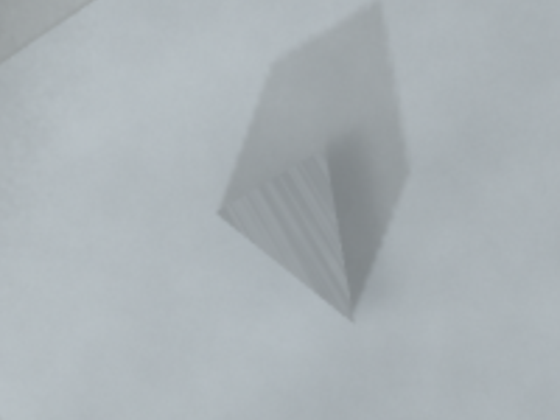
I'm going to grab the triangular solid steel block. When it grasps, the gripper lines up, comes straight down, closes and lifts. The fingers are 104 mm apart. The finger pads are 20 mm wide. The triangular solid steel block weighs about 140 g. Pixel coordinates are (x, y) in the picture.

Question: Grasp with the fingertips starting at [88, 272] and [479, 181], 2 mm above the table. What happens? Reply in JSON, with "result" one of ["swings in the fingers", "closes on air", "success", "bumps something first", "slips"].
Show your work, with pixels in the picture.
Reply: Way in: clear.
The fingers overlap it by 25 mm from their tips.
Width at the pads: 30 mm
Once gripped, the pads press on it about 10° from head-on.
Weight: about 140 g
Center of mass: [297, 227], 4 mm horizontally from the middle of where it's gripped
The pads can hold that.
Answer: {"result": "success"}
